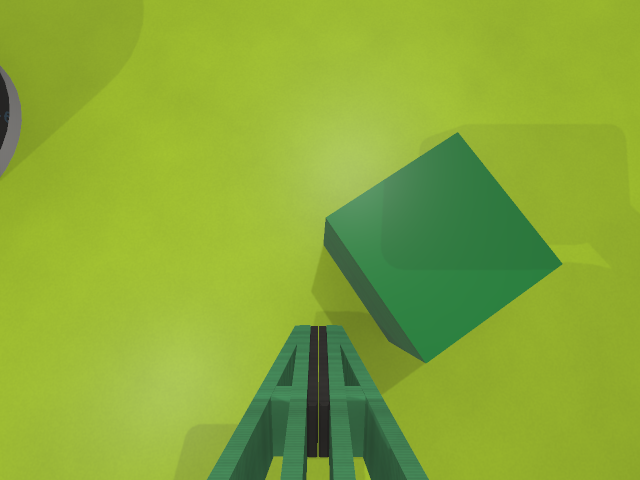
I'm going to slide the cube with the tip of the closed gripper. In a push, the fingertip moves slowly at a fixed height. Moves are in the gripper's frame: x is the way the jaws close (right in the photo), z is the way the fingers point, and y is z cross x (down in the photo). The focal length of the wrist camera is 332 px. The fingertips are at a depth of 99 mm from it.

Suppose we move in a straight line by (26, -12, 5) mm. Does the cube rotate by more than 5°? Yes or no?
Yes

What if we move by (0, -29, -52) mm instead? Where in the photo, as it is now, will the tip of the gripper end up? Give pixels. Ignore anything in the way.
(318, 369)

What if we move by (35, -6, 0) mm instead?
(435, 328)
